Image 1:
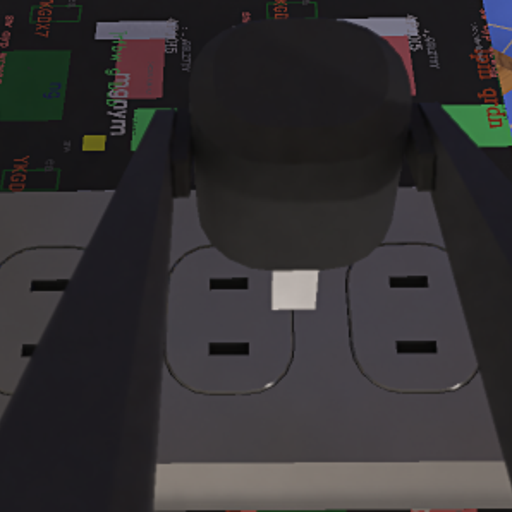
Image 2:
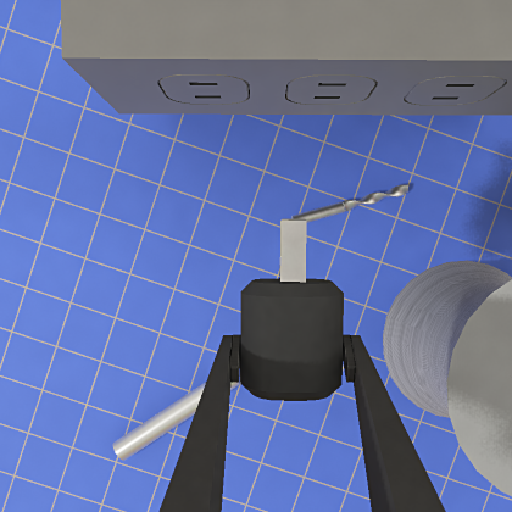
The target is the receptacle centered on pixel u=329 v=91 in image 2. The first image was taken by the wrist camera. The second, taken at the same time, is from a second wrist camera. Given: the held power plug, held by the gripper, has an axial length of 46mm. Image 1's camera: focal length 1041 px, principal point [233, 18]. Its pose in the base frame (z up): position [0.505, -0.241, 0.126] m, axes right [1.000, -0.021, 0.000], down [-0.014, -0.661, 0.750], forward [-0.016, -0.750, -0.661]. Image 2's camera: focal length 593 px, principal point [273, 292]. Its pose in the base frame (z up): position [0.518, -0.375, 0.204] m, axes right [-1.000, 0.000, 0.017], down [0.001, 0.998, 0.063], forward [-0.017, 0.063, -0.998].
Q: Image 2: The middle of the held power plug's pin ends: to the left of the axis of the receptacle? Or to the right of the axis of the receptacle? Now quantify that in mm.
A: Left, 10 mm

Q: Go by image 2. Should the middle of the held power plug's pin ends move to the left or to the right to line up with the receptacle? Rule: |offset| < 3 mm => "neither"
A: Right
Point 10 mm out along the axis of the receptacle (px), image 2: [329, 128]
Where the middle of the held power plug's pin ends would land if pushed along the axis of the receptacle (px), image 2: [293, 81]
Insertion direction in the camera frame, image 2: [0.00, -1.00, -0.06]

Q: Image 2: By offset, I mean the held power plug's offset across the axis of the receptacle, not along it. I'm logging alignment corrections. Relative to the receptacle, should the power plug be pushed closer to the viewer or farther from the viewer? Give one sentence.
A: It should be pushed farther from the viewer.

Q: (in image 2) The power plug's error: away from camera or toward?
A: Toward the camera.
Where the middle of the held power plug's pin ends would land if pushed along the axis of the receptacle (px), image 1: [286, 362]
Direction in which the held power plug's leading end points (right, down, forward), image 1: [0.01, 0.69, 0.72]
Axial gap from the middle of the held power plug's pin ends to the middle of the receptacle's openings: 35 mm
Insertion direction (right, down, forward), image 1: [0.02, 0.66, 0.75]
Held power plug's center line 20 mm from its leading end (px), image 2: [292, 296]
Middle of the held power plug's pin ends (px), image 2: [292, 219]
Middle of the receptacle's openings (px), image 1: [228, 315]

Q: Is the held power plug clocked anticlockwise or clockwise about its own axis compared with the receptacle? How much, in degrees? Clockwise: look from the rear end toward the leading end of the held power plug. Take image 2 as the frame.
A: Anticlockwise, 1 deg
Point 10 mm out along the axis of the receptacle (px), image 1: [227, 290]
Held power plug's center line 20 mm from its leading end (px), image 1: [294, 192]
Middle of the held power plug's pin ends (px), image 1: [290, 267]

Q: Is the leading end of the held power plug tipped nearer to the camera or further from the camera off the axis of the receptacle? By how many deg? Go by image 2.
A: Nearer, 2 deg

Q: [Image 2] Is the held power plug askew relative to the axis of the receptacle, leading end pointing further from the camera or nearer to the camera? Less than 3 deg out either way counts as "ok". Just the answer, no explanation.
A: ok

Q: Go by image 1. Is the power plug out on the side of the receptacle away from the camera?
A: No

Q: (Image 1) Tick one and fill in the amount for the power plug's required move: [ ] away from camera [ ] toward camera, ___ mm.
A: Away from camera, 9 mm

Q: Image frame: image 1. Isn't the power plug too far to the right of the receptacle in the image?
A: Yes

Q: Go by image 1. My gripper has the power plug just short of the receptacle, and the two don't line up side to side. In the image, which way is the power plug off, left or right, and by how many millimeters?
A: Right, 10 mm
